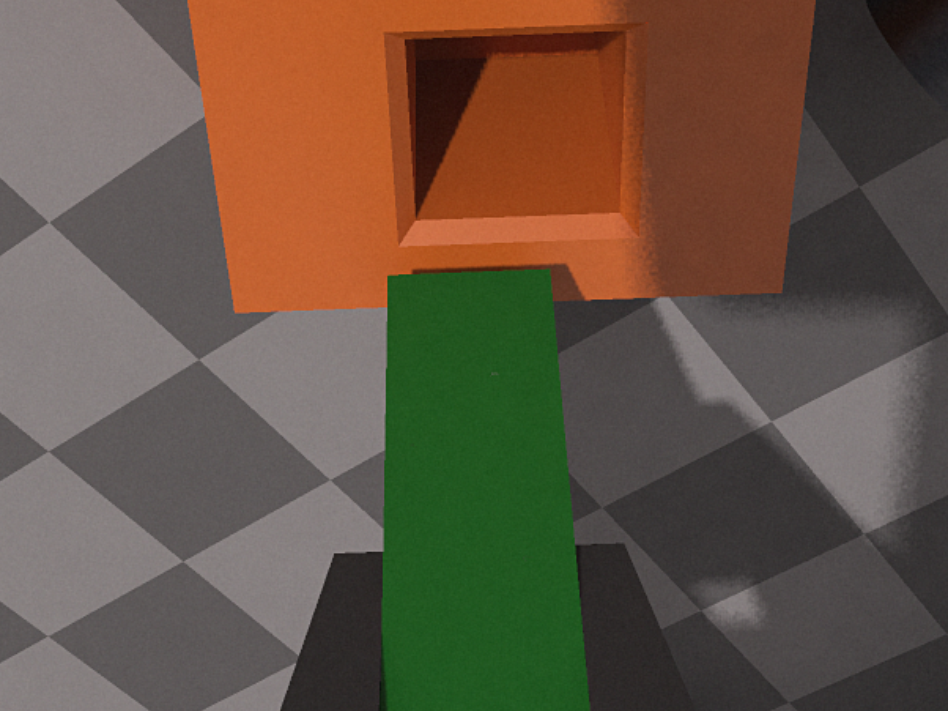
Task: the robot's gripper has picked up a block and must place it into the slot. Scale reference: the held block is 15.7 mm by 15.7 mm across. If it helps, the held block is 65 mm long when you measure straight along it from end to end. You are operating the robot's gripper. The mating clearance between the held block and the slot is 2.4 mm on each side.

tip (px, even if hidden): (471, 331)
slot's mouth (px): (517, 140)
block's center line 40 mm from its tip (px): (482, 636)
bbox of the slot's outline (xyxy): [404, 40, 628, 231]
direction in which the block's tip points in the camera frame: [-0.01, -0.69, 0.73]
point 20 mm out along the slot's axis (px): (526, 267)
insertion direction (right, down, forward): [-0.01, -0.69, 0.73]
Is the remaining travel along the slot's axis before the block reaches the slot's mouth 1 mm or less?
no
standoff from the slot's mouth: 0.69 cm
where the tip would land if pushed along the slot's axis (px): (469, 288)
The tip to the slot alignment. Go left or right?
right
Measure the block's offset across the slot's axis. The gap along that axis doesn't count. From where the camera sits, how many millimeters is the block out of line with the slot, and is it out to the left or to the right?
5.5 mm, to the left
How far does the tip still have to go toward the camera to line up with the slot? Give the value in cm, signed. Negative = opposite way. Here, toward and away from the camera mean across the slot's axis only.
1.76
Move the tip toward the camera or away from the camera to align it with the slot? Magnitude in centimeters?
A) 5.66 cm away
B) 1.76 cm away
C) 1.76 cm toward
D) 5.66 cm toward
C
